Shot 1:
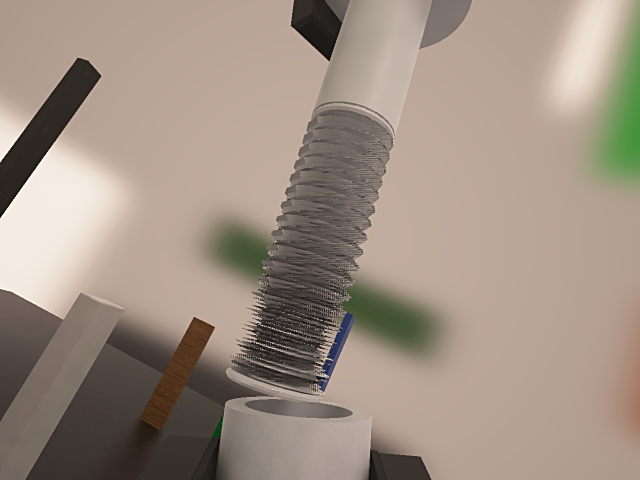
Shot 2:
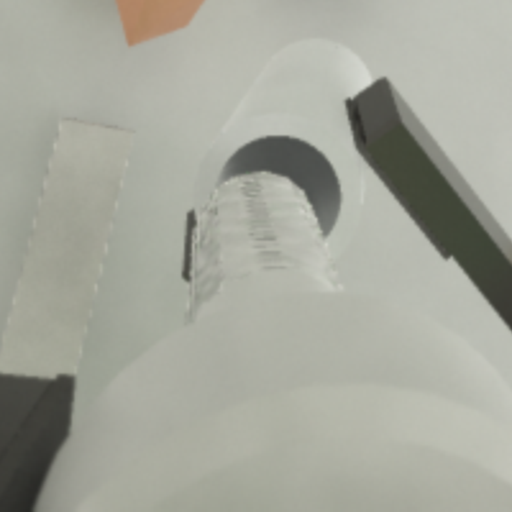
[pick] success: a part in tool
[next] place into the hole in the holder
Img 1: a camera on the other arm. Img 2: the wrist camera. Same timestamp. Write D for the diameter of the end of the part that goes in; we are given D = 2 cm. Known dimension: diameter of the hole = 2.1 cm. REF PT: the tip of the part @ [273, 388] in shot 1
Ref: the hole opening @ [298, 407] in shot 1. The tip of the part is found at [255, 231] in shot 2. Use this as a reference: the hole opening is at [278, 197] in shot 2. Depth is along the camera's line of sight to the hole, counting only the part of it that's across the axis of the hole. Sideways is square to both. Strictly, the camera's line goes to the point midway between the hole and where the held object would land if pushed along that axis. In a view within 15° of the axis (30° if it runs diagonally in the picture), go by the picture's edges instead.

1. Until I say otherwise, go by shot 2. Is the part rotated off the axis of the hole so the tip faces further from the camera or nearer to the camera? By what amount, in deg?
9 degrees further
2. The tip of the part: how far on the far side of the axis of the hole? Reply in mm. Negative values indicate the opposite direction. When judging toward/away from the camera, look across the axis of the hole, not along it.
5.3
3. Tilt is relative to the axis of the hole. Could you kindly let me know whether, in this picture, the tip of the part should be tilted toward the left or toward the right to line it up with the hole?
The tip should be tilted toward the right.
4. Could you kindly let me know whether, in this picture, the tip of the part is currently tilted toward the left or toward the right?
The tip is tilted toward the left.
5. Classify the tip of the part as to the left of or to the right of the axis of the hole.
left
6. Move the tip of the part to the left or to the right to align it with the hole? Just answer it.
right
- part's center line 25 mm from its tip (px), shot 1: [310, 265]
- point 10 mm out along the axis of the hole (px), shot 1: [303, 354]
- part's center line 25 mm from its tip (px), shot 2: [261, 275]
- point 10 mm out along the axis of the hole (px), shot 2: [270, 218]
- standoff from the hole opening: 3.3 mm
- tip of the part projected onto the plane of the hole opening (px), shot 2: [258, 224]
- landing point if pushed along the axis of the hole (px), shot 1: [271, 406]
